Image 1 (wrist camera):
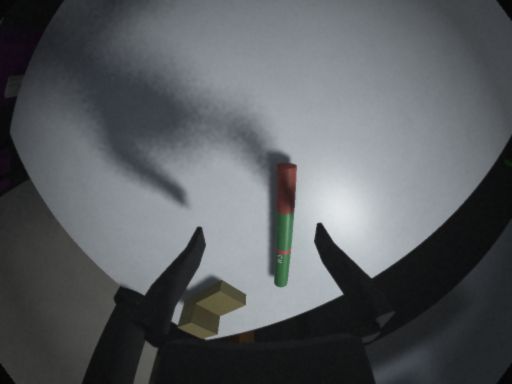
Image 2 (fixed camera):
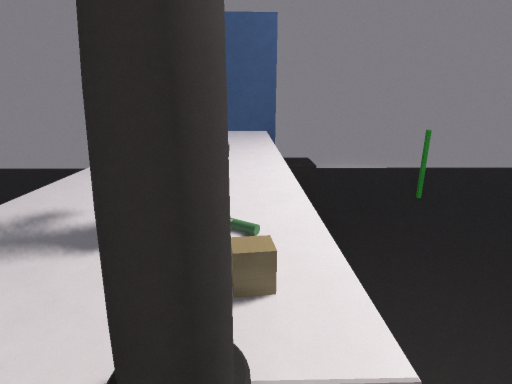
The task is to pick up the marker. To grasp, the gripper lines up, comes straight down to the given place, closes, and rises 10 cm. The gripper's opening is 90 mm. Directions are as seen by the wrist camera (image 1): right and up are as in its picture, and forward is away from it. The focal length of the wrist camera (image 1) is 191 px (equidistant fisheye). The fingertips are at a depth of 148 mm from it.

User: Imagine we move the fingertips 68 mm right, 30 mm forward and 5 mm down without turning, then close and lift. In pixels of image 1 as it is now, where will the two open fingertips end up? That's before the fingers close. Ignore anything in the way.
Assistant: [283, 235] and [365, 228]

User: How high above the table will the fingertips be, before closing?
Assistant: 7 mm

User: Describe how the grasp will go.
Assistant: A finger hits the marker on the way in.

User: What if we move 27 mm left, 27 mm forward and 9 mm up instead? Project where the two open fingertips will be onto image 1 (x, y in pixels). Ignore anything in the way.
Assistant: [184, 220] and [278, 218]
